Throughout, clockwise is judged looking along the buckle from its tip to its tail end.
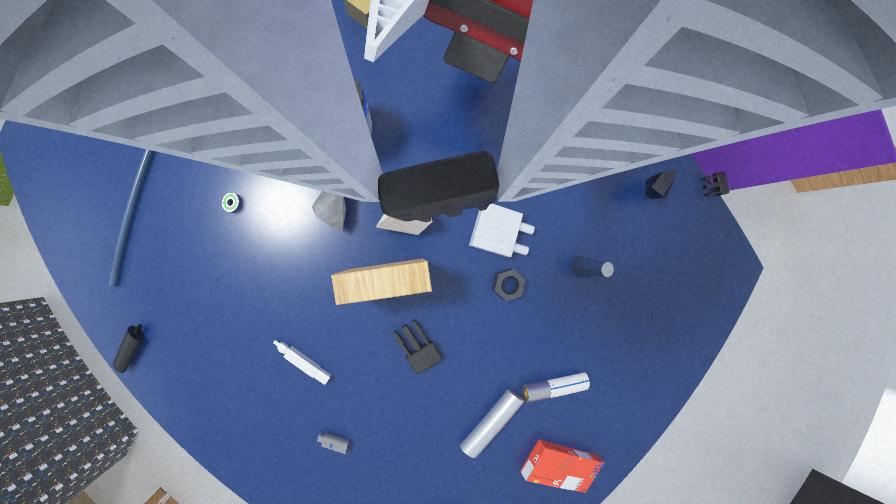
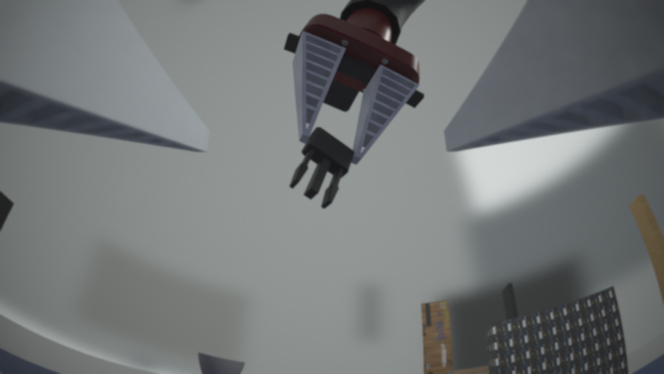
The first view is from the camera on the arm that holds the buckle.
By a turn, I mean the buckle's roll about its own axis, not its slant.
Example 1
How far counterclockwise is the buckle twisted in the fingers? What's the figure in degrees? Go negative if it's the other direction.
-11
